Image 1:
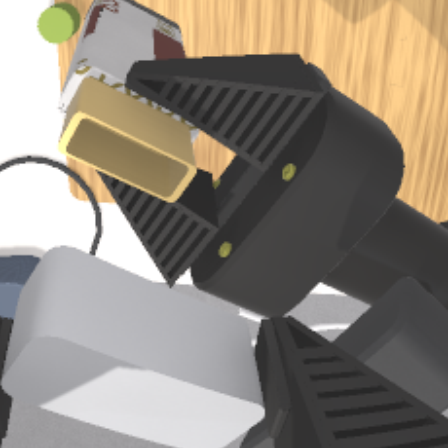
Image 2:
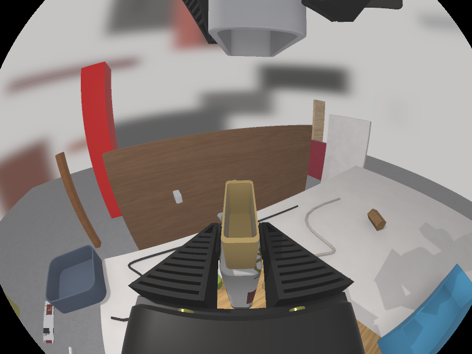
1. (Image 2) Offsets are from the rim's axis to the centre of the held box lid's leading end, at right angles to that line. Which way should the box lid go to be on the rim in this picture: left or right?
left
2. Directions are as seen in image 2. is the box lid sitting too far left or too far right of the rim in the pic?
too far right
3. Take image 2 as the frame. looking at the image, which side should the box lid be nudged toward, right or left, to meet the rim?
left
